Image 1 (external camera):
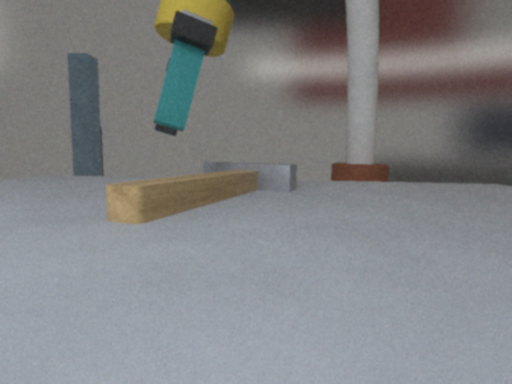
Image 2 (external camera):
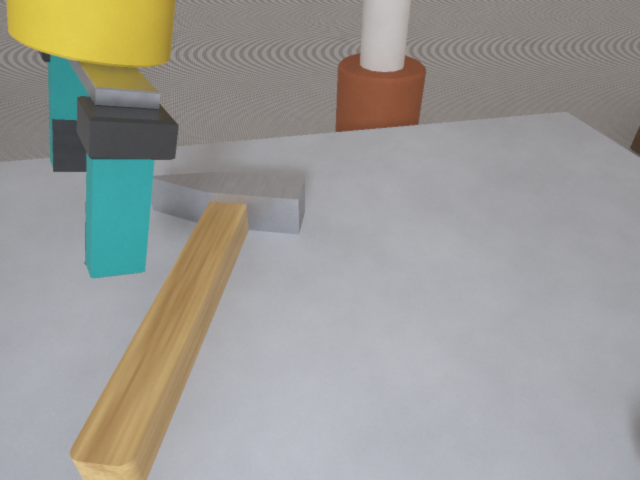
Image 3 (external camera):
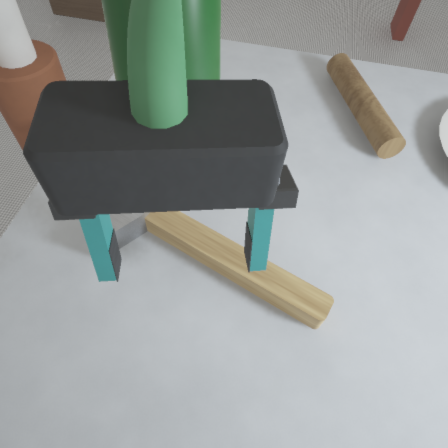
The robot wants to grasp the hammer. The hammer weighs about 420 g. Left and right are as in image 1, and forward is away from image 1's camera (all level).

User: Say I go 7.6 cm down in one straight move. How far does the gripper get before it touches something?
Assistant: About 3.1 cm
